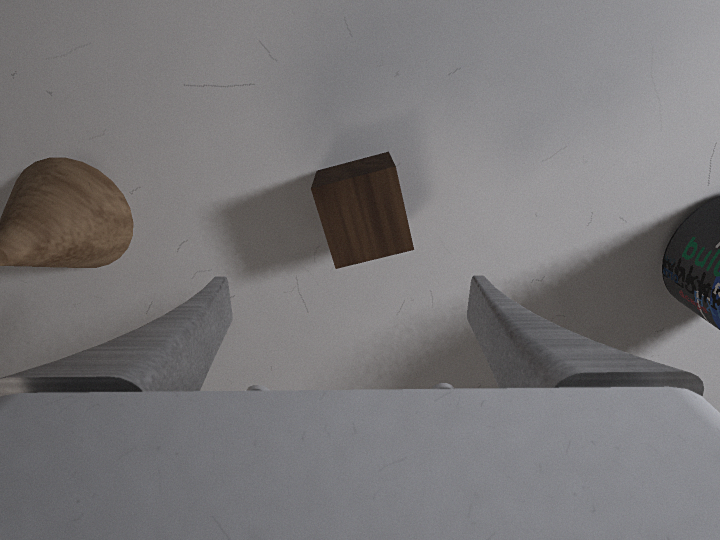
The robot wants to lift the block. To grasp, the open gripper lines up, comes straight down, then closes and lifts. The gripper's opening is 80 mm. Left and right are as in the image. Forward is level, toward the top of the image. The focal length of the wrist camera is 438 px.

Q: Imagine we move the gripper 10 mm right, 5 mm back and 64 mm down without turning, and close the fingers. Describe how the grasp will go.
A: It's held firmly, and lifts cleanly.

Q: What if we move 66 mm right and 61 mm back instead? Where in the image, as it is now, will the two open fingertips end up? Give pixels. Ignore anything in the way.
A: (416, 432) and (616, 430)

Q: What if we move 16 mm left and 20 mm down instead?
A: (200, 273) and (414, 272)

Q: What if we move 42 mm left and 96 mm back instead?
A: (157, 499) and (347, 496)

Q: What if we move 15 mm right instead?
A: (274, 297) and (512, 296)

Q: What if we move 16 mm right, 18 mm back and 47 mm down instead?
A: (297, 283) and (475, 282)

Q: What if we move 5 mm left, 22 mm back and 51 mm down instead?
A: (252, 287) and (425, 286)
